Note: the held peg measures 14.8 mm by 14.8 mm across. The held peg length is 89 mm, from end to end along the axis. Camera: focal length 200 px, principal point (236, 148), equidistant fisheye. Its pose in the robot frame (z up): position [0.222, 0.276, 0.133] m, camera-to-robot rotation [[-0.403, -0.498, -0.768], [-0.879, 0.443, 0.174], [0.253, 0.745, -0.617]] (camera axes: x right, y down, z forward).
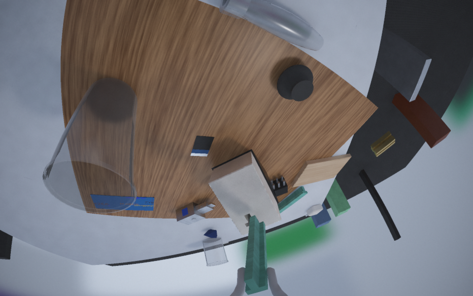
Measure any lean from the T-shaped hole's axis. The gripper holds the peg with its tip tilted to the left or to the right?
The tip is tilted to the right.

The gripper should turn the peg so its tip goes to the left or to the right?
So the tip goes to the left.

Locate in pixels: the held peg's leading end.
(255, 221)

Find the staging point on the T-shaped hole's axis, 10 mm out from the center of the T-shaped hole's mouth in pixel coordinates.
(250, 225)

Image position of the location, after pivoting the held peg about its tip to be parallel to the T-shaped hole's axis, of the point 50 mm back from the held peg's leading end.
(258, 256)

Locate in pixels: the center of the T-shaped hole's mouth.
(249, 219)

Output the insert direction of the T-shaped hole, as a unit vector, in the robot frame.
[-0.61, 0.01, -0.79]

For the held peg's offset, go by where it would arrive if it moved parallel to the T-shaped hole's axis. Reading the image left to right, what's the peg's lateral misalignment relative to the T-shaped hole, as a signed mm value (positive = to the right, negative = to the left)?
+5.9 mm

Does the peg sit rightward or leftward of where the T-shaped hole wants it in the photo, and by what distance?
Rightward, 5.9 mm

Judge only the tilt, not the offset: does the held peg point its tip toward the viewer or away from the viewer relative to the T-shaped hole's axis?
Away

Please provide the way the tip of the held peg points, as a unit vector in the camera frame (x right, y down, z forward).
[0.10, -0.16, 0.98]

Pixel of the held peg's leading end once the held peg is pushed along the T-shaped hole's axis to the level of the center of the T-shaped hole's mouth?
(255, 216)

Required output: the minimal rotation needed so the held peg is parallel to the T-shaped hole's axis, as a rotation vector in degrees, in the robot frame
[0, -8, 0]
